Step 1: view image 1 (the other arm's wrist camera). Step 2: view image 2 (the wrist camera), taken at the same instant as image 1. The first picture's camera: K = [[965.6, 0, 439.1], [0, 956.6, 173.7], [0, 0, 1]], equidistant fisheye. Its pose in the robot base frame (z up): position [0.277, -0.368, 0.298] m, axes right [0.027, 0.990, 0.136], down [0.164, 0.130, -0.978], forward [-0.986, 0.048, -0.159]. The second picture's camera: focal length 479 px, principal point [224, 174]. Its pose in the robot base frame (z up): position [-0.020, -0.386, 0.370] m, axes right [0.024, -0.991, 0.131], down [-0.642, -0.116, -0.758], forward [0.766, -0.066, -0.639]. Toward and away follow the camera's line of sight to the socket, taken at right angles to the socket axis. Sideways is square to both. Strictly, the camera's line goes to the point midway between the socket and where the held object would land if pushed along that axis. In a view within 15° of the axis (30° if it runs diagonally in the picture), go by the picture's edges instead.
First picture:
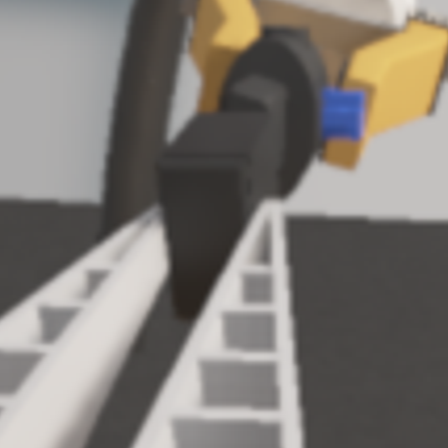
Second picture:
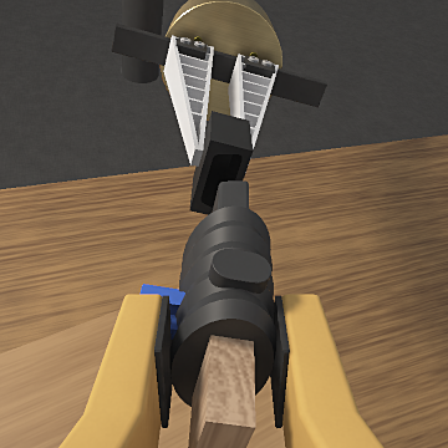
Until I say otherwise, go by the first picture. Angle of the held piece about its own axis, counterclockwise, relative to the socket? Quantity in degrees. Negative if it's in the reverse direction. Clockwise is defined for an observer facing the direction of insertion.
4

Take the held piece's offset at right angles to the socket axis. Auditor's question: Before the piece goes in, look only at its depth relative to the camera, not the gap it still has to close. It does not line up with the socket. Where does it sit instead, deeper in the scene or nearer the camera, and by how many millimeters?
Nearer the camera, 0.8 mm

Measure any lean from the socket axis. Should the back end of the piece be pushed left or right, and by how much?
Left, 4°
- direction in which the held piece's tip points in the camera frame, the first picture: [0.00, 0.23, -0.97]
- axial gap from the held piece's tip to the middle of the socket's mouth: 17.6 mm
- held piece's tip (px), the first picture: [245, 144]

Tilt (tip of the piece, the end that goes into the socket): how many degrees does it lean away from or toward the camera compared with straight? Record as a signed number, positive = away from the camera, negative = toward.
-6°

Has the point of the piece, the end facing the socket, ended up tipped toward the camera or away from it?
Toward the camera
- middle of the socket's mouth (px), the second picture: [220, 181]
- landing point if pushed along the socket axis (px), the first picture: [228, 175]
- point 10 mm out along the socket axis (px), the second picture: [220, 197]
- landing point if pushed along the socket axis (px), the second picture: [227, 178]
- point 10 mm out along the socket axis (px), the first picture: [248, 167]
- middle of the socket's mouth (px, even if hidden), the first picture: [238, 185]
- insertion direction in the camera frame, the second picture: [0.00, -0.48, 0.88]
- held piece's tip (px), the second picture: [227, 206]

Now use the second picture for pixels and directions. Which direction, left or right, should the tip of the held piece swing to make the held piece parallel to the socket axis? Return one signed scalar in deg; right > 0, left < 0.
-2

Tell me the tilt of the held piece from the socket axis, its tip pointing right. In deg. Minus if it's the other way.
2

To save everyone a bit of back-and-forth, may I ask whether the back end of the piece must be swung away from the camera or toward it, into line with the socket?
Toward

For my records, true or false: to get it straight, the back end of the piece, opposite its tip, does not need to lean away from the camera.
True
